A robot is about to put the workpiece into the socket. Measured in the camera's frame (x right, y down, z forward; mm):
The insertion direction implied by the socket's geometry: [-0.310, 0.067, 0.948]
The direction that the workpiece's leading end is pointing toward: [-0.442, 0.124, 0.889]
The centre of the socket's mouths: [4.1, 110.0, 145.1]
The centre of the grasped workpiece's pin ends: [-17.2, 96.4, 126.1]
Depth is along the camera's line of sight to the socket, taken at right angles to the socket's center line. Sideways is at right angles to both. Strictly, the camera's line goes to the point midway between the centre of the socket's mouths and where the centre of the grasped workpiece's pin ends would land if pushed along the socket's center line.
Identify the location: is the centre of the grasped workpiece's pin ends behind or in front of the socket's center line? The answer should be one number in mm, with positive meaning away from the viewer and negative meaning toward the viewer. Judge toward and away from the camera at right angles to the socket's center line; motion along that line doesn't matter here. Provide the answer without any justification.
-21.3
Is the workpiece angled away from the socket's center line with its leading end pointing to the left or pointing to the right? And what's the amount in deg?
9° left
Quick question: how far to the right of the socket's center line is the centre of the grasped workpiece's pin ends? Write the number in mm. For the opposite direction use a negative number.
-19.9
